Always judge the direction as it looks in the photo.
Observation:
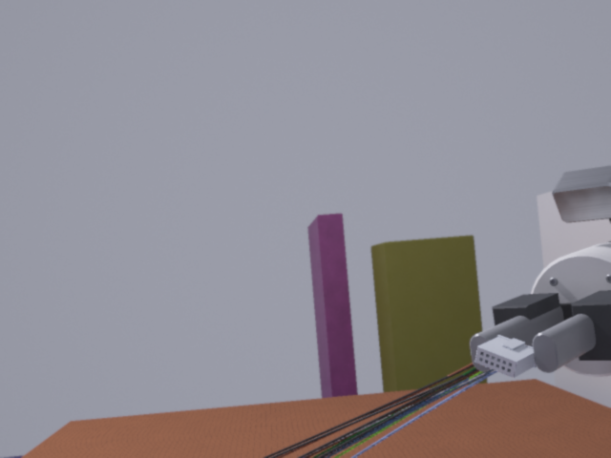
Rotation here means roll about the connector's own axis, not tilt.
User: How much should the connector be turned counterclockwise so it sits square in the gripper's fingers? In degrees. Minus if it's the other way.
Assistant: 20
